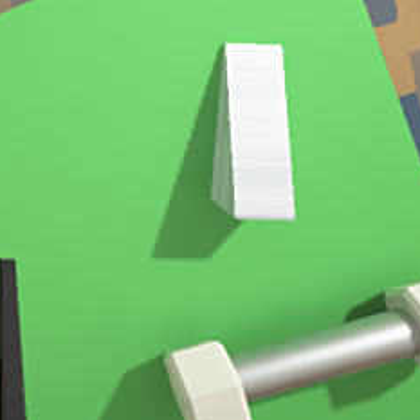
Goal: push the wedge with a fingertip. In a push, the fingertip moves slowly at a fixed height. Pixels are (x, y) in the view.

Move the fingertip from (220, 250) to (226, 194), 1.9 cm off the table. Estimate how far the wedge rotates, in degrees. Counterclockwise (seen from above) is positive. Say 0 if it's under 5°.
-9
